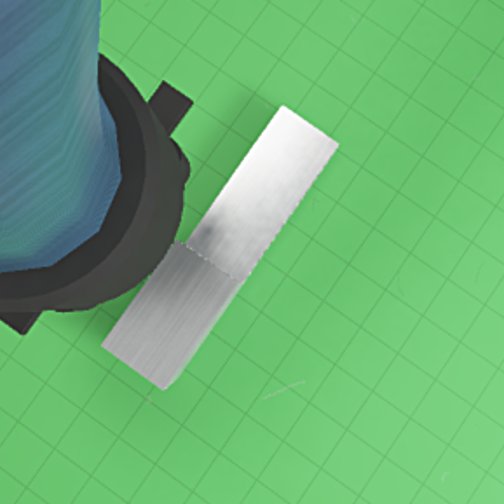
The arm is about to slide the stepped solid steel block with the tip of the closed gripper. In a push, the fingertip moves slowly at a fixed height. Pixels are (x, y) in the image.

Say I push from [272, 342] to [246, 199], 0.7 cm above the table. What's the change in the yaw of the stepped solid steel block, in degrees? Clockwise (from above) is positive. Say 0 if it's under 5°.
-20
